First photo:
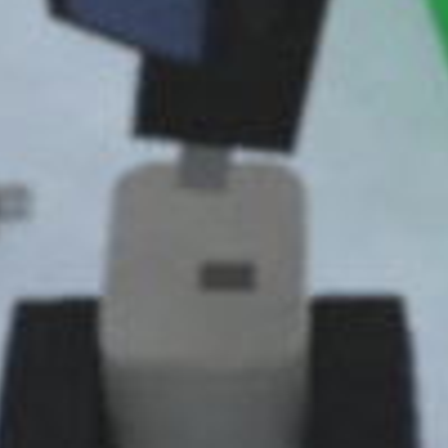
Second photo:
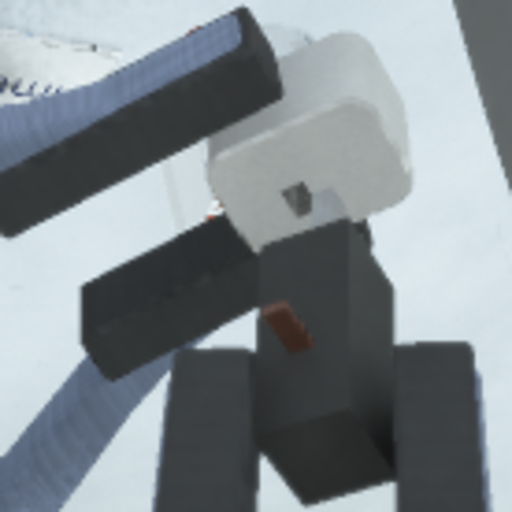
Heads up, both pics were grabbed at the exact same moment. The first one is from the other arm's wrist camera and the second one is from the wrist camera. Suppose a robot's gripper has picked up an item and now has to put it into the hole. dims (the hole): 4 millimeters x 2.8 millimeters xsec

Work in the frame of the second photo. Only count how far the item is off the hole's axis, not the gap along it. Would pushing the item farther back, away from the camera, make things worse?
No

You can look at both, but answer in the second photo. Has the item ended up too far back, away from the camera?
No

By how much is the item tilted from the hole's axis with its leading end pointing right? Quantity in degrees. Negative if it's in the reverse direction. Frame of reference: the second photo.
2

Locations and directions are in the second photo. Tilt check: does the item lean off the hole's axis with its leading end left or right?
right

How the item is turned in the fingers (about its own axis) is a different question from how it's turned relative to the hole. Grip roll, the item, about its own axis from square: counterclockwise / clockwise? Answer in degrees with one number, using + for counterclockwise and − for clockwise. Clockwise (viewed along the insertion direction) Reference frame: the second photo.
23

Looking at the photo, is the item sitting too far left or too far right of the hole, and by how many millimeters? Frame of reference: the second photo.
Too far right, 3 mm

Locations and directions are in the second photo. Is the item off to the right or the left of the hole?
It's off to the right.

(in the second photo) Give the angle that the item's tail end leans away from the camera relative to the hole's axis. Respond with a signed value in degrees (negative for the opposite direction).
11

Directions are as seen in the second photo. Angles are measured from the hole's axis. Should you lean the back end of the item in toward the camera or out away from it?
toward

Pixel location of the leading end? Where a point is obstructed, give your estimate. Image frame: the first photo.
(201, 178)

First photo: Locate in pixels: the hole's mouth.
(227, 276)

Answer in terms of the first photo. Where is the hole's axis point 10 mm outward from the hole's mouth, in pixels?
(223, 182)

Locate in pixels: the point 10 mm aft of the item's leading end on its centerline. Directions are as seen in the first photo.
(216, 91)

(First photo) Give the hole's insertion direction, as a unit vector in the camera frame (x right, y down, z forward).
[0.00, 0.74, 0.68]

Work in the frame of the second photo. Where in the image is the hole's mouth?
(300, 200)

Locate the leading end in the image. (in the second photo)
(329, 200)

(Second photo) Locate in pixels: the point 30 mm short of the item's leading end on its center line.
(326, 420)

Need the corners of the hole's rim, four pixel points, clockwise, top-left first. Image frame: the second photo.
(280, 191), (303, 181), (319, 208), (297, 218)

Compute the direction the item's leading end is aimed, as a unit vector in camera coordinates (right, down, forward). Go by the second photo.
[-0.03, -0.65, 0.76]

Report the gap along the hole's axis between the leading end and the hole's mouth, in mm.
6 mm

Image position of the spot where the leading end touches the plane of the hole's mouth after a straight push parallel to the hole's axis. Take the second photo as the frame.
(328, 171)

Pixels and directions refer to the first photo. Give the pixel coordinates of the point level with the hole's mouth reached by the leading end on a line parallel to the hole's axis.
(204, 232)
